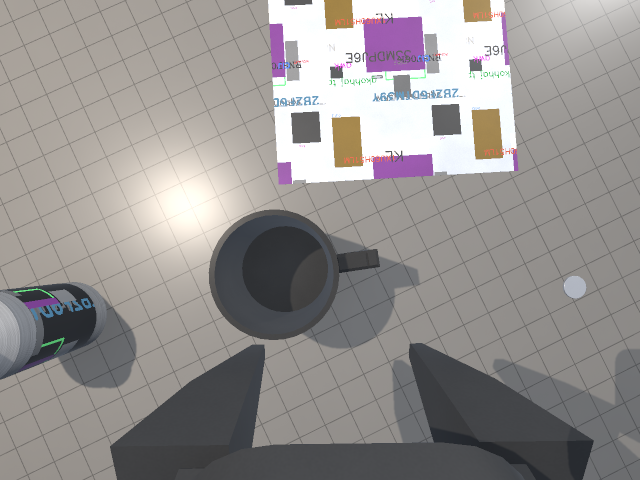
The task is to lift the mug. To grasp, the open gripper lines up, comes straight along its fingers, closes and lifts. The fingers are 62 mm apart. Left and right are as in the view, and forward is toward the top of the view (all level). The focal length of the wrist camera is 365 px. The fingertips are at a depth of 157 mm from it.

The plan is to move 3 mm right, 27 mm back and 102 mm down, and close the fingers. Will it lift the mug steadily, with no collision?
No
